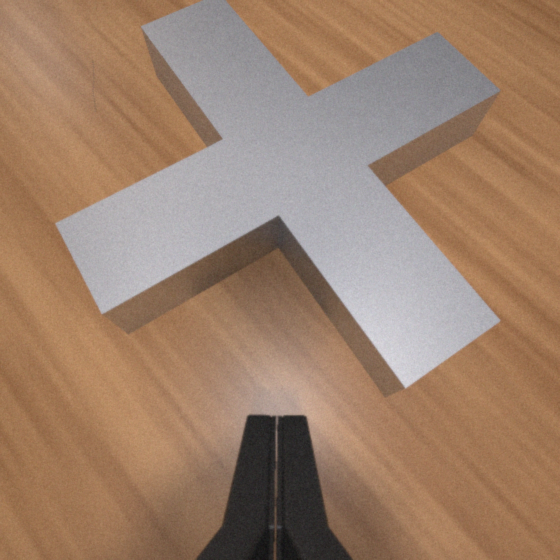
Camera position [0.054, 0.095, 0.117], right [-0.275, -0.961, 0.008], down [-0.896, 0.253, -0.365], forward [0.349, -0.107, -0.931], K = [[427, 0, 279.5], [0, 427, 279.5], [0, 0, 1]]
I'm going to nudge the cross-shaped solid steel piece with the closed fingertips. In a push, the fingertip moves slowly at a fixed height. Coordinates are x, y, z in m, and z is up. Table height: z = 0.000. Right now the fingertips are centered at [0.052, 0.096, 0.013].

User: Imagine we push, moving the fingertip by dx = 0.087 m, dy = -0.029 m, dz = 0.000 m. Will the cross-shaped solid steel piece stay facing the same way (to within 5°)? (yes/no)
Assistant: yes

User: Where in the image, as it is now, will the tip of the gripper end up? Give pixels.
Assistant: [290, 131]

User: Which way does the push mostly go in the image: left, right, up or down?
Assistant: up

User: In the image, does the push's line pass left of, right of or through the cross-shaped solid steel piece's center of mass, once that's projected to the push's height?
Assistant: Through it

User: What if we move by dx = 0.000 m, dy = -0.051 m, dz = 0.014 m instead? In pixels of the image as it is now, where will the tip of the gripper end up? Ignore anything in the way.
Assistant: [511, 386]
